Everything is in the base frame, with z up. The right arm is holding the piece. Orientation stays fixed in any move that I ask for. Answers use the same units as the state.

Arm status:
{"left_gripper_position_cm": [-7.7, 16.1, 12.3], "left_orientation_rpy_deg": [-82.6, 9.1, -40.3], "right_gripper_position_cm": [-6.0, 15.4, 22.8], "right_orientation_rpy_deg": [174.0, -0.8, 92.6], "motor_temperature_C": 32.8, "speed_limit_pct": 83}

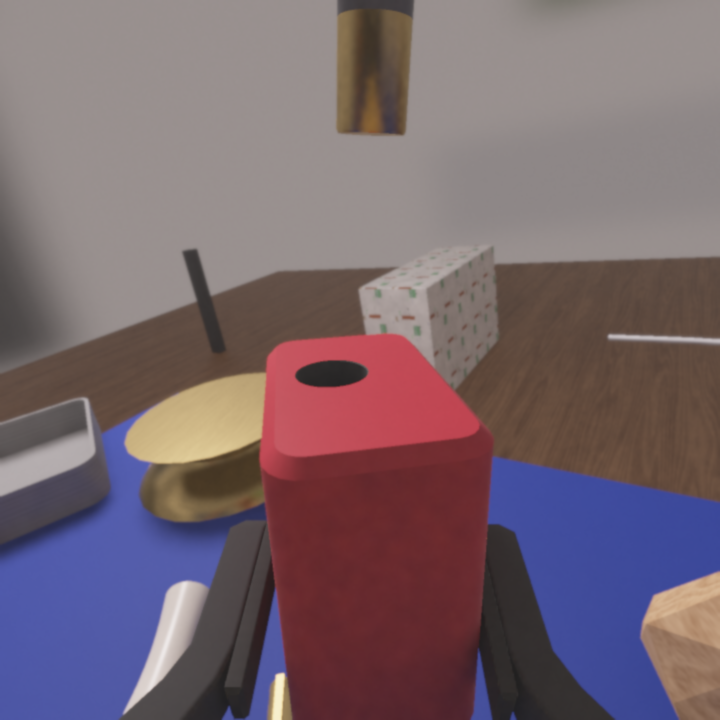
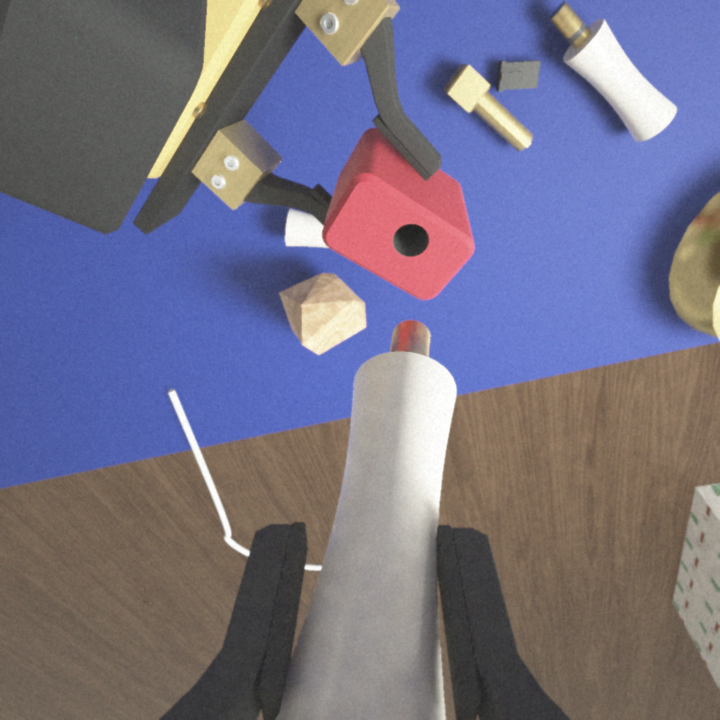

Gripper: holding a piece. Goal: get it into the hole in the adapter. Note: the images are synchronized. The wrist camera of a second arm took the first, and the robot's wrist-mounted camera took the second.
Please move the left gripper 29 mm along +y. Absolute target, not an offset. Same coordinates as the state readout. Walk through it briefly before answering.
Now at [-7.7, 16.1, 12.3]
Move by [0.0, 2.9, 0.0]
x: -7.7 + 0.0 = -7.7
y: 16.1 + 2.9 = 19.0
z: 12.3 + 0.0 = 12.3
=> [-7.7, 19.0, 12.3]
